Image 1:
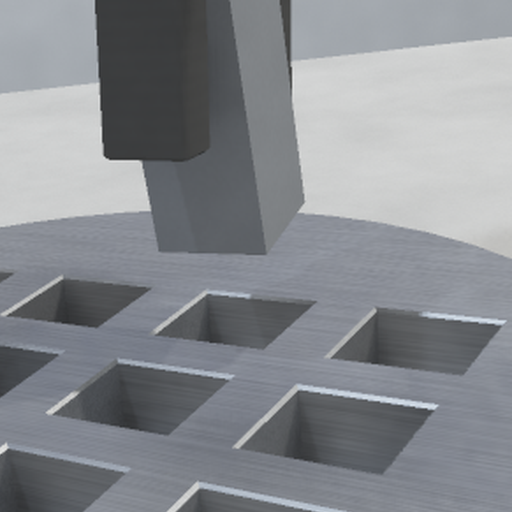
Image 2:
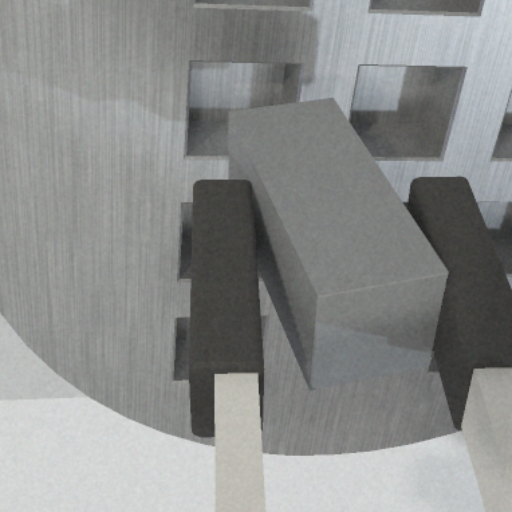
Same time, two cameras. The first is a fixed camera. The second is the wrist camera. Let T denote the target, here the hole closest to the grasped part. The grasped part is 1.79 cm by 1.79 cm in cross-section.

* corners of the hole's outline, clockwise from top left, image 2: (192, 63), (301, 65), (289, 158), (186, 157)
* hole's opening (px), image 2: (242, 112)
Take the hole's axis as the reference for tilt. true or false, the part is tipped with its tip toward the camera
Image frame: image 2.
true
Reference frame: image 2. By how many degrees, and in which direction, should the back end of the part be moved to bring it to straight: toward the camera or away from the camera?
3°, toward the camera
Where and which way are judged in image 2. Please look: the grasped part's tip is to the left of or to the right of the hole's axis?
right
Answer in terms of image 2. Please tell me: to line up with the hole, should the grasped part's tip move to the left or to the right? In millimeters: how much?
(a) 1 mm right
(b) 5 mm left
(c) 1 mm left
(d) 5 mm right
b
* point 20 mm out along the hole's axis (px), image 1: (224, 204)
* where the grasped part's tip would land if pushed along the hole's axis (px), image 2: (264, 98)
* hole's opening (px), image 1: (233, 317)
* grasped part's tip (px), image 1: (232, 227)
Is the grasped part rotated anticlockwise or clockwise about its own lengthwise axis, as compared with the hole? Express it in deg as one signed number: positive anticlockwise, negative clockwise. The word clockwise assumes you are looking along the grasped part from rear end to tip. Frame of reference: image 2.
5
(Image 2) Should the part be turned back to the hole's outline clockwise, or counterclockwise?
clockwise
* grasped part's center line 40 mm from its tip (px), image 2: (363, 307)
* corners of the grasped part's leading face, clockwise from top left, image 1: (201, 202), (305, 203), (266, 256), (159, 252)
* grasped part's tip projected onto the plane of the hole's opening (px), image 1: (239, 328)
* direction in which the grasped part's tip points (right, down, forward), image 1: [0.23, 0.84, 0.49]
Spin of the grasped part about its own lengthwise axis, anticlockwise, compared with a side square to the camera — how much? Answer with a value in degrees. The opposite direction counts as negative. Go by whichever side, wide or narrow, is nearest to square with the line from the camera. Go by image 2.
-25
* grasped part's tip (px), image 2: (279, 149)
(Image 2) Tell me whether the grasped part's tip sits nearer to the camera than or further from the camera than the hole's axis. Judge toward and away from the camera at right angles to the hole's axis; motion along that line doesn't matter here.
nearer
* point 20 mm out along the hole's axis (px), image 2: (257, 172)
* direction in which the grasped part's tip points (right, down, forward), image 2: [-0.27, -0.61, 0.74]
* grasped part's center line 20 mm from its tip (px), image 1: (213, 109)
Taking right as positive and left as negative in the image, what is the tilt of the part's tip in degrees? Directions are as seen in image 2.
-7°
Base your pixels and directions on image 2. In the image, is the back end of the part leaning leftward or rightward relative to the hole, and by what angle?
Rightward, 7°
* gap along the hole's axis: 17 mm
